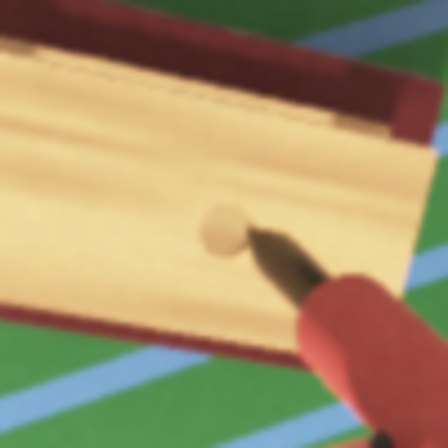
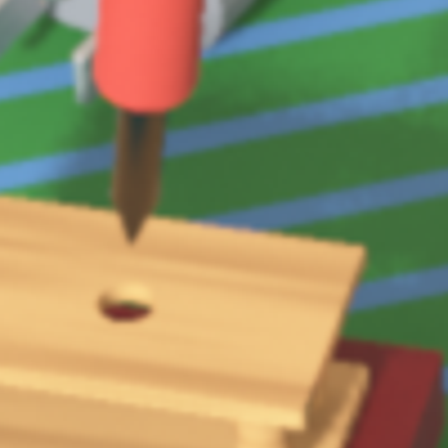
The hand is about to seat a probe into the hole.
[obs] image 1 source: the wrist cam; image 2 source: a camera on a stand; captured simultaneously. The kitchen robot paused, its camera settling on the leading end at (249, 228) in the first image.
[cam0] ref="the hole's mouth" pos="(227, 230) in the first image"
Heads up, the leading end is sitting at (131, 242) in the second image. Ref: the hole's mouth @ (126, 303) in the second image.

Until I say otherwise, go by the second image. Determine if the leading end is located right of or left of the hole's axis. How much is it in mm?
1 mm right
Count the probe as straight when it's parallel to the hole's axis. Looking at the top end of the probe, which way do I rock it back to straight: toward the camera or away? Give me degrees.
Away from the camera, 9°
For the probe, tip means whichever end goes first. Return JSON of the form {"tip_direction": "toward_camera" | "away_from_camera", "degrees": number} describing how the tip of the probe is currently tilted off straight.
{"tip_direction": "away_from_camera", "degrees": 9}
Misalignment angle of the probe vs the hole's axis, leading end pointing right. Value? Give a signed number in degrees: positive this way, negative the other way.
-6
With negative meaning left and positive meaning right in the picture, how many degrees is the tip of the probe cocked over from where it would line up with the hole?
-6°
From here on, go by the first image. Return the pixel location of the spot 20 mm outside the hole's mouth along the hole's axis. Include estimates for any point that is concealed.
(279, 277)
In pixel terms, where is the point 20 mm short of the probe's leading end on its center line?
(329, 306)
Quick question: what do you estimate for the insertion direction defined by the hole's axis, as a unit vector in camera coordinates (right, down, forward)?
[-0.37, -0.23, 0.90]
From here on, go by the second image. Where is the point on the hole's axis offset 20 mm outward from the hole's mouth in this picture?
(115, 139)
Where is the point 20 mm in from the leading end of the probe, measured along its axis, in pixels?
(143, 99)
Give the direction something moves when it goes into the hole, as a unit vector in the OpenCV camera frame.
[0.10, 0.73, 0.67]
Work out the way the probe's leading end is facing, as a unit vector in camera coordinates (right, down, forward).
[0.00, 0.62, 0.78]
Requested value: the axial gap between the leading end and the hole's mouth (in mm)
6
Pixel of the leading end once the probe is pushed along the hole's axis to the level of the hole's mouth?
(134, 292)
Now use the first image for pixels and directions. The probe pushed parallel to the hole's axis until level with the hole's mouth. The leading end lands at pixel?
(234, 215)
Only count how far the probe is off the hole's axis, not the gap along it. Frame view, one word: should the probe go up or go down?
down
